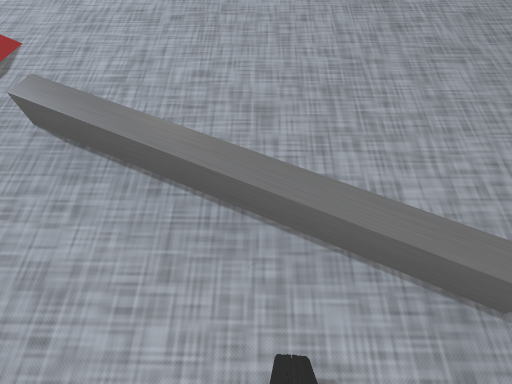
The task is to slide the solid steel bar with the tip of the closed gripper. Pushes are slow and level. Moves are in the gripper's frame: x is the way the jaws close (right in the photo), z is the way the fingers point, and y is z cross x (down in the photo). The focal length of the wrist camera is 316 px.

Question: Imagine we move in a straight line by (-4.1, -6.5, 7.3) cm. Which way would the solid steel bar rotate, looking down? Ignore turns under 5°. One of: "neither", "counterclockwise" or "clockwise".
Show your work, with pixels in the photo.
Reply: The push goes from (291, 360) to (214, 146).
In the photo, it goes mostly up.
The center of mass is at (228, 173). Projected to the push's height, it's at (229, 179).
The push's line passes through the center of mass.
Pushing up, through the center of mass, slides it with almost no turn.
Answer: neither

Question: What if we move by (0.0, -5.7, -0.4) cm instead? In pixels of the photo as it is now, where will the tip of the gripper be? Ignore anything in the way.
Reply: (304, 211)

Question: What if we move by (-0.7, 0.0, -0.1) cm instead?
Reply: (272, 360)

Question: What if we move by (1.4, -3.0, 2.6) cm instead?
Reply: (327, 253)
